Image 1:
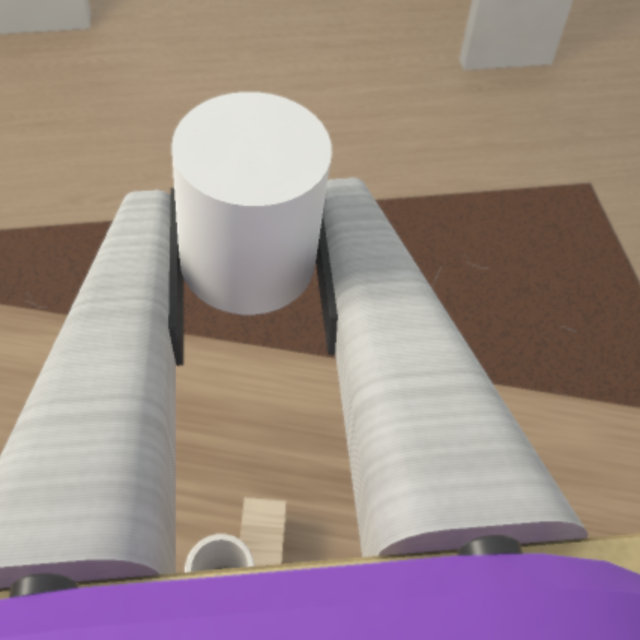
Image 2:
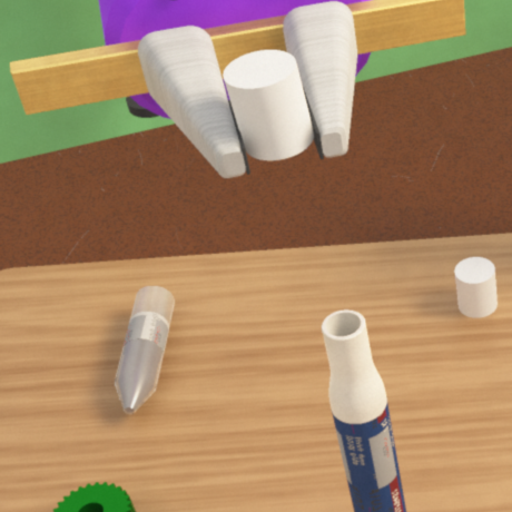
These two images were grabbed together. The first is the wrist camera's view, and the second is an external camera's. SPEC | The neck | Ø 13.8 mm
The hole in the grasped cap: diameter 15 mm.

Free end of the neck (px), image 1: [219, 568]
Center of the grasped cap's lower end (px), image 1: [247, 259]
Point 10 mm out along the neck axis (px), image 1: [217, 550]
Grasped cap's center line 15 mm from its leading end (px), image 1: [250, 184]
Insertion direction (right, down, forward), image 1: [-0.02, 0.65, 0.76]
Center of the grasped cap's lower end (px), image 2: [279, 141]
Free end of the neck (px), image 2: [343, 324]
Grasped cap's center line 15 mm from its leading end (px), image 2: [265, 91]
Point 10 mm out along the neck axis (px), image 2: [338, 301]
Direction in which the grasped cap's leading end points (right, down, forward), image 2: [0.09, 0.73, 0.68]
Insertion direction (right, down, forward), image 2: [0.03, 0.73, 0.69]
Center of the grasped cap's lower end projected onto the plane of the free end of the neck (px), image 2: [327, 359]
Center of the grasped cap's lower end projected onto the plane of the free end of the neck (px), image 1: [256, 498]

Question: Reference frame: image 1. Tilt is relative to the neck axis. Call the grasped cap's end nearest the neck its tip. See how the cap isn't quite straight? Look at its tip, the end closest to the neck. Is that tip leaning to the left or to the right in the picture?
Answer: Left

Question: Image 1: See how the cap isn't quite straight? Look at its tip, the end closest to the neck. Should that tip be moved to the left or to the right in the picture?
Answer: Right

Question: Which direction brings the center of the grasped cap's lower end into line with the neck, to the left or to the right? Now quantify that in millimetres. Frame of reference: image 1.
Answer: 9 mm left

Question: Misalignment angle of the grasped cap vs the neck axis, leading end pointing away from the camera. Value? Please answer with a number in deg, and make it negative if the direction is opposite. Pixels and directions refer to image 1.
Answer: 2

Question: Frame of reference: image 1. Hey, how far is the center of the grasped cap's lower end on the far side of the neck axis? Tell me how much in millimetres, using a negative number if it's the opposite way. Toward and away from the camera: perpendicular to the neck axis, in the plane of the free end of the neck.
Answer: 13

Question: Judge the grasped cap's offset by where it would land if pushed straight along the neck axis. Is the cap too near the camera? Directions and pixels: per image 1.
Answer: No
